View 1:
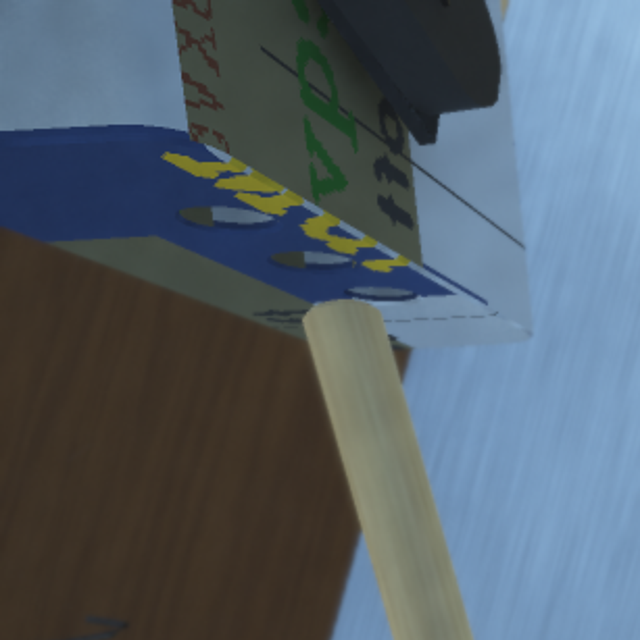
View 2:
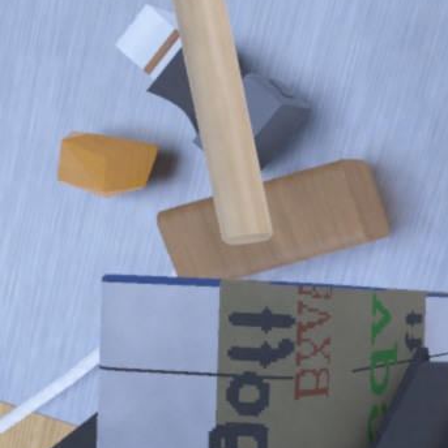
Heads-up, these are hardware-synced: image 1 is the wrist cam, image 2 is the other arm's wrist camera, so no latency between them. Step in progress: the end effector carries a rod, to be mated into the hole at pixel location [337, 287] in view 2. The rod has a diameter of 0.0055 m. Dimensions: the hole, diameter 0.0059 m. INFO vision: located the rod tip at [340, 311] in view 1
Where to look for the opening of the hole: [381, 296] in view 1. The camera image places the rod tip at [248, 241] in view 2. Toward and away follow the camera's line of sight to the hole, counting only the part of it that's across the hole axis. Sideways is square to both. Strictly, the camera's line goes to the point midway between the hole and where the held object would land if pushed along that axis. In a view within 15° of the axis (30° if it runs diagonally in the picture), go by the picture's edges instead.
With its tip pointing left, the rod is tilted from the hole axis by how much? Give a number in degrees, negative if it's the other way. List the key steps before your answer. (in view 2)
Tip at [248, 241]
20 mm back along its center line: [214, 72]
If it were straight, that would be at [254, 73]
The difference has a component of 41.1 px left
At about 9.6 px/mm, that's 41.1 / 9.6 = 4.3 mm
Its rear end leans asin(4.3 / 20) = 12° that way, so its tip points right
Answer: -12
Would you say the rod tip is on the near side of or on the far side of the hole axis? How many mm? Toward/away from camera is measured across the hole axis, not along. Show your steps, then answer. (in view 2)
View 2: tip at [248, 241], hole at [337, 287]
View 1: tip at [340, 311], hole at [381, 296]
Let g be the gap along the axis, d the offset away from view 2's camera, and s the offset to the right in view 2
s ≈ -10.6 mm
In view 2 it looks 5.0 mm out along the axis: 1.0 g - 0.01 d = 5.0
In view 1 it looks -2.9 mm across the axis (right is positive): 0.8 d - 0.6 s = -2.9
Solving: g = 4.9 mm, d = -11.6 mm
Answer: Near side, 11.6 mm
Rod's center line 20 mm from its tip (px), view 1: [413, 566]
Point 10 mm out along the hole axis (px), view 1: [395, 412]
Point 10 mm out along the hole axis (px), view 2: [339, 215]
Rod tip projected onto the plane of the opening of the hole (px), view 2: [247, 282]
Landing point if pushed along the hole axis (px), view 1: [332, 244]
